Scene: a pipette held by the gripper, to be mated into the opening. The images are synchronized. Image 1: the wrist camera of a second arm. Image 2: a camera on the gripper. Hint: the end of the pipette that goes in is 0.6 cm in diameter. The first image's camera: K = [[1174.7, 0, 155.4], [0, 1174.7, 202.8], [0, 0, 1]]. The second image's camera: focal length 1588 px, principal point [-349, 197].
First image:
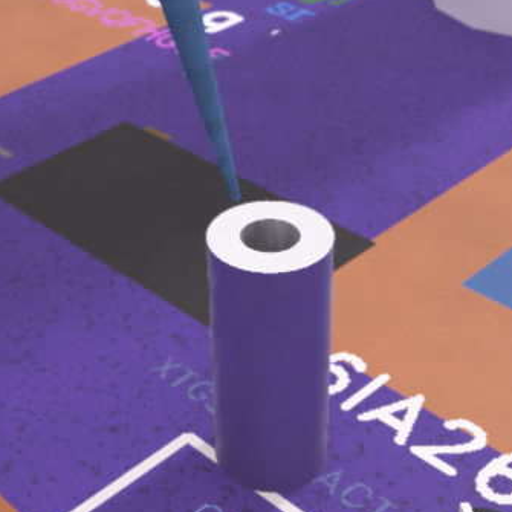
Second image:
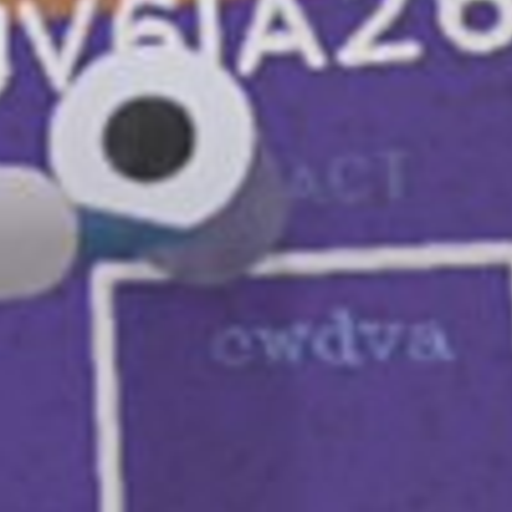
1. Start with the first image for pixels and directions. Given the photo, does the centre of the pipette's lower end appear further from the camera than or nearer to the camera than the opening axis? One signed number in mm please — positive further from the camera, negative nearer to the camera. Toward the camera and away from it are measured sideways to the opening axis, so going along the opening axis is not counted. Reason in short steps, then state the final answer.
The first image: tip at [236, 198], opening at [270, 235]
The second image: tip at [188, 233], opening at [148, 138]
Let g be the gap along the axis, d the offset away from the first image's camera, and s the offset to the right in the first image
s ≈ -4.9 mm
In the first image it looks 5.1 mm out along the axis: 0.83 g + 0.56 d + 0.01 s = 5.1
In the second image it looks -9.0 mm out along the axis: 0.24 g + 0.95 d + 0.19 s = -9.0
Solving: g = 14.4 mm, d = -12.1 mm
Final answer: -12.1

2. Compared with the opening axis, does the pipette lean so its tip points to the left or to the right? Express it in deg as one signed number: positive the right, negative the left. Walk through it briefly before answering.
Tip at [236, 198]
20 mm back along its center line: [199, 71]
If it were straight, that would be at [233, 70]
The difference has a component of 33.7 px to the left
At about 7.6 px/mm, that's 33.7 / 7.6 = 4.4 mm
Its rear end leans asin(4.4 / 20) = 13° that way, so its tip points to the right
Final answer: 13

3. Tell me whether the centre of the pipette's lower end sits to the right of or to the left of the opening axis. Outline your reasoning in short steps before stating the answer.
Tip at [236, 198], opening at [270, 235]
Gap along the axis ≈ 14.6 mm
Pushed straight in, it lands at [238, 282]
Its miss has a component of 32.5 px to the left
Scale that way ≈ 6.64 px/mm
Offset = 32.5 / 6.64 = 4.9 mm
Final answer: left

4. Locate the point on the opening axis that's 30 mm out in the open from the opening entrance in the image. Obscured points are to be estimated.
[269, 60]

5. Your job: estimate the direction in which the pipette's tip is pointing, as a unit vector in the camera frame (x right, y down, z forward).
[0.27, 0.84, 0.47]

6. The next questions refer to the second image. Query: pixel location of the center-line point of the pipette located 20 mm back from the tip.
[108, 233]

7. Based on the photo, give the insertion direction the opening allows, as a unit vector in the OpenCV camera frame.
[0.43, 0.16, 0.89]

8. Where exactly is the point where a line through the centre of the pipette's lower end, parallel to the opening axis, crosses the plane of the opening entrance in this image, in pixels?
[207, 254]

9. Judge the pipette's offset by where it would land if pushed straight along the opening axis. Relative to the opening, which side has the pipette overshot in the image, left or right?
Right

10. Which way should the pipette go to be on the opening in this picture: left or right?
left
